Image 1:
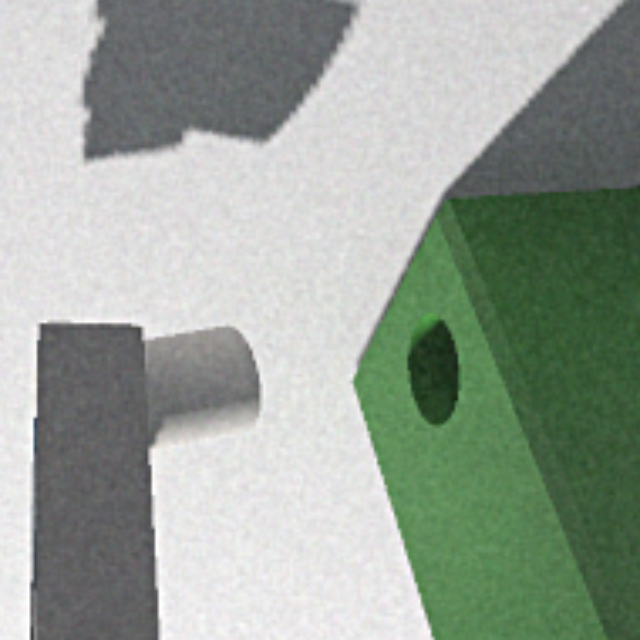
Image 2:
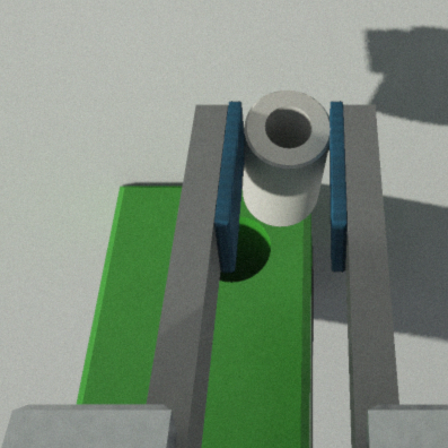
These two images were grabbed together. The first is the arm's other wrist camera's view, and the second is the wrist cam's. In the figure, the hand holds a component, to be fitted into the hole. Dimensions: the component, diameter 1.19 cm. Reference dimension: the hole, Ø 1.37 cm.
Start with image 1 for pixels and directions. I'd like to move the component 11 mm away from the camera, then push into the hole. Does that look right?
Not yet. Tilt the component's rear end 5.9 degrees up in the image and 9.7 degrees away from the camera, pivoting on its leading end. Then make that move, and guide it straight in.
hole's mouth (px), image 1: [432, 370]
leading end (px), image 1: [235, 379]
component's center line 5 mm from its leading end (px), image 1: [193, 387]
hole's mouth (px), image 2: [234, 248]
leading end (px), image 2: [280, 190]
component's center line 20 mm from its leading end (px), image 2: [288, 131]
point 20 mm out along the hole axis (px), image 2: [225, 188]
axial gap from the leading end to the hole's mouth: 28 mm
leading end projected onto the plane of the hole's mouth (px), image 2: [285, 275]
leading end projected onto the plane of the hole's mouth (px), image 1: [477, 361]

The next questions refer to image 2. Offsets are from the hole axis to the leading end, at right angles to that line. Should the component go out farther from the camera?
Yes

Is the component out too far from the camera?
No
